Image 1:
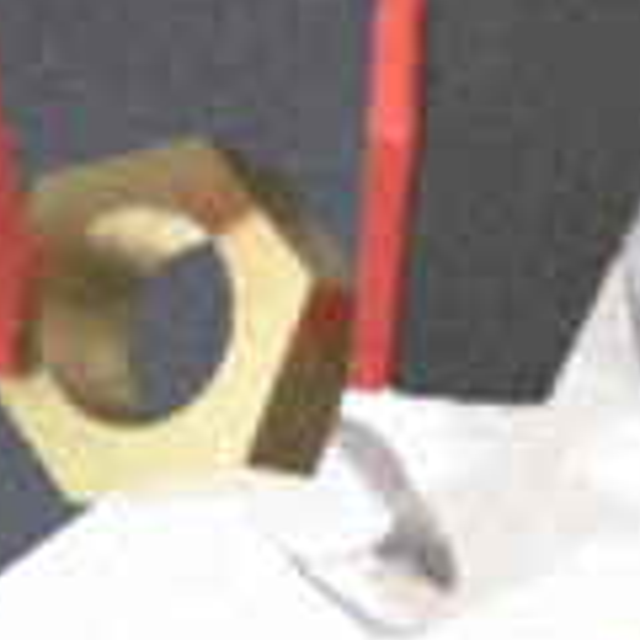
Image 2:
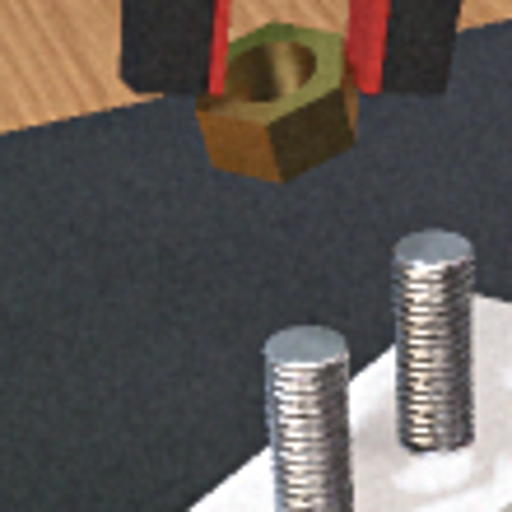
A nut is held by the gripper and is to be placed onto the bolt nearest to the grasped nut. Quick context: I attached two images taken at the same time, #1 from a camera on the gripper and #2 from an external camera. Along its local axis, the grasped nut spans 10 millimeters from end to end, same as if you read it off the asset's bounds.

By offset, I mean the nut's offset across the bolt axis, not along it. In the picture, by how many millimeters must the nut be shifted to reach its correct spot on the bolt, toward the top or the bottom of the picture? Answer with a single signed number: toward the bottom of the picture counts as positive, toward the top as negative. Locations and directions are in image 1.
+1 mm
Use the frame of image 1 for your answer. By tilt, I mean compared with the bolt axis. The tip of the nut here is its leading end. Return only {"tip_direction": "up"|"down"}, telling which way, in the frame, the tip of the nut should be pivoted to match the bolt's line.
{"tip_direction": "down"}
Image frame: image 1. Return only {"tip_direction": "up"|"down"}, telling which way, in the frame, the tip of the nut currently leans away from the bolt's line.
{"tip_direction": "up"}
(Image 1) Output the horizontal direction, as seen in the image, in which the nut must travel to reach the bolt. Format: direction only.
right
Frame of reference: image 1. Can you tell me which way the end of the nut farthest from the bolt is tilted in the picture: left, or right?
Left
